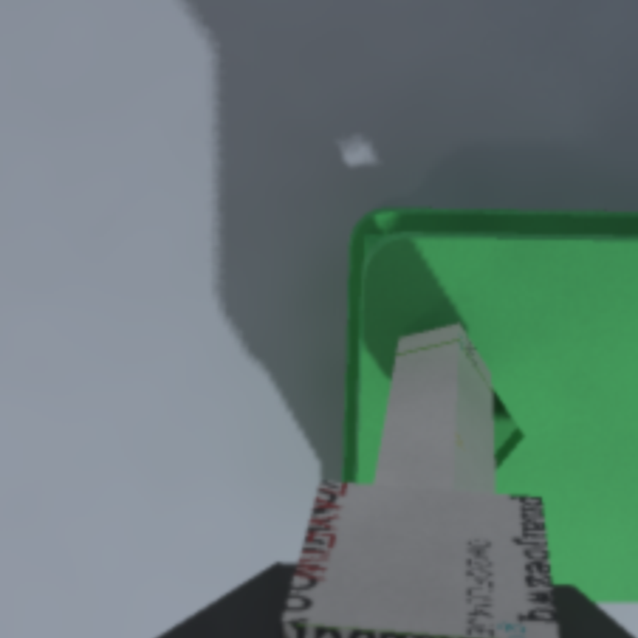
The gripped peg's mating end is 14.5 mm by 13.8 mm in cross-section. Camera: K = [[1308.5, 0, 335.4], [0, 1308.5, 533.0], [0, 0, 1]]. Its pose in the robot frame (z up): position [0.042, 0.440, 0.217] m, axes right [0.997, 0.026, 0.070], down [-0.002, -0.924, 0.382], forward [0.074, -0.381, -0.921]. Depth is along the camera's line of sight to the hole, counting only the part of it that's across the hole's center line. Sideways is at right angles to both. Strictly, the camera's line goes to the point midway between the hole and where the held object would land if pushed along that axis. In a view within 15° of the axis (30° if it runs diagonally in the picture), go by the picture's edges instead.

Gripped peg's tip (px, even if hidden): (439, 368)
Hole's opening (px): (466, 436)
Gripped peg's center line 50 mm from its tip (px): (429, 508)
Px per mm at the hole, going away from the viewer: 6.1
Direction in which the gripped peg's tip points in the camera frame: [0.09, -0.43, 0.90]
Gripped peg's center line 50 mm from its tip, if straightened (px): (503, 487)
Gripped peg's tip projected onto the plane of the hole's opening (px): (437, 364)
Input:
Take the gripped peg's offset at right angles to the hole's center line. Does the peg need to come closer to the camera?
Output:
No.
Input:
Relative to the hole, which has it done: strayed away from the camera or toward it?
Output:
toward
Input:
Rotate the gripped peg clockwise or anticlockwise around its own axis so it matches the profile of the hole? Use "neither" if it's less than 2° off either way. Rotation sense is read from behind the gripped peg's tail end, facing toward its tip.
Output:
neither
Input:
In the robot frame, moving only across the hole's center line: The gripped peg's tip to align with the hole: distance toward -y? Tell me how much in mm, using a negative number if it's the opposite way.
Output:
11.1
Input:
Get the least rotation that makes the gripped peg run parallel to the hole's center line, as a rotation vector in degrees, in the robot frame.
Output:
[-3, 9, 0]
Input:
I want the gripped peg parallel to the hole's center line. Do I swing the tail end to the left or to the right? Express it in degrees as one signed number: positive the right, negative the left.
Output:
10
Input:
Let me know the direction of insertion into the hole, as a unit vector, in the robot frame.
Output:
[0.00, 0.00, -1.00]
